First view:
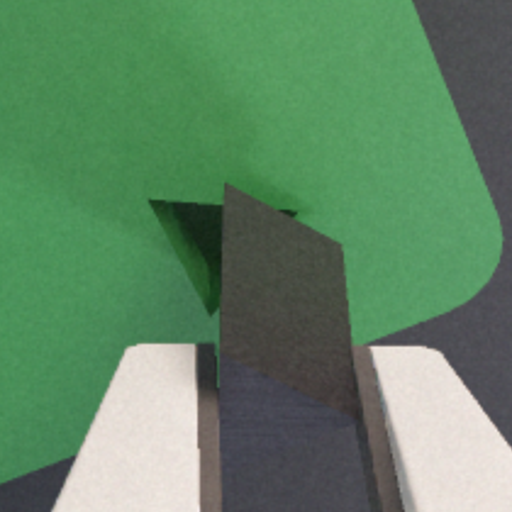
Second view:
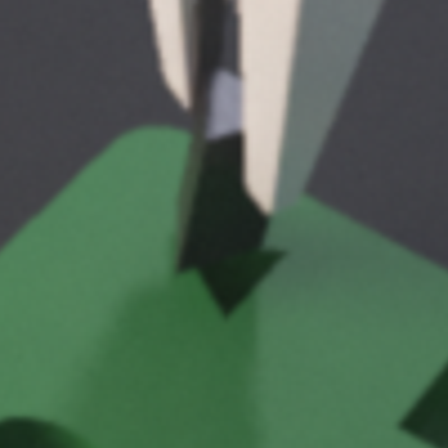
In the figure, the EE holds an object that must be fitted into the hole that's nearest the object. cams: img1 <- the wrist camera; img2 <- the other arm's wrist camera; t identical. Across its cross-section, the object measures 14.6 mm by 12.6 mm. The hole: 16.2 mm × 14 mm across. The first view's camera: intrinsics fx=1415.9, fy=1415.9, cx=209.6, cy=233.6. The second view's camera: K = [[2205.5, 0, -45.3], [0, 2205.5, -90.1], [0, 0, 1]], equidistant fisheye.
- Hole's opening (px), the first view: (219, 243)
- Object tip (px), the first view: (262, 241)
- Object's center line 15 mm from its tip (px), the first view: (263, 330)
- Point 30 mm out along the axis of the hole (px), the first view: (228, 407)
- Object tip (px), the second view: (205, 240)
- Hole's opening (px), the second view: (231, 270)
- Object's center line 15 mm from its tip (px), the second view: (222, 168)
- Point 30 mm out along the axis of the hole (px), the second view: (245, 125)
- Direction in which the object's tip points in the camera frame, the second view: [-0.08, 0.76, 0.65]
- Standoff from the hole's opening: 3.1 mm
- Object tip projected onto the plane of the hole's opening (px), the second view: (204, 254)
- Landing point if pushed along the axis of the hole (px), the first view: (260, 227)
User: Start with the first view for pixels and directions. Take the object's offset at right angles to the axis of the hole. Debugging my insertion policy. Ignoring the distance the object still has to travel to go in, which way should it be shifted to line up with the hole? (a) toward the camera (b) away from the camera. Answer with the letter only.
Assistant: b
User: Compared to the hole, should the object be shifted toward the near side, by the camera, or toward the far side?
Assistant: Toward the far side, 1.5 mm.
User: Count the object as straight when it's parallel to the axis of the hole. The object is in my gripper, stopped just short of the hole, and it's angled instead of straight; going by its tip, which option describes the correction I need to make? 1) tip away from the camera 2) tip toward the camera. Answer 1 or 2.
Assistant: 1
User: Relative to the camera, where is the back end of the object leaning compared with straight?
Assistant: Away from the camera
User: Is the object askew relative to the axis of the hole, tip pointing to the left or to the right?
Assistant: Right
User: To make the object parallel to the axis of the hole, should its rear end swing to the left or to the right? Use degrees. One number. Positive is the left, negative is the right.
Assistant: -3
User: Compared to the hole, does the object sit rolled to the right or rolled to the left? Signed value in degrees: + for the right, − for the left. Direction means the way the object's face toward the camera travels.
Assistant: 26
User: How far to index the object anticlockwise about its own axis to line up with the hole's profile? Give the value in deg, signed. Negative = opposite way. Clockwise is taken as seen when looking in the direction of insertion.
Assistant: 26
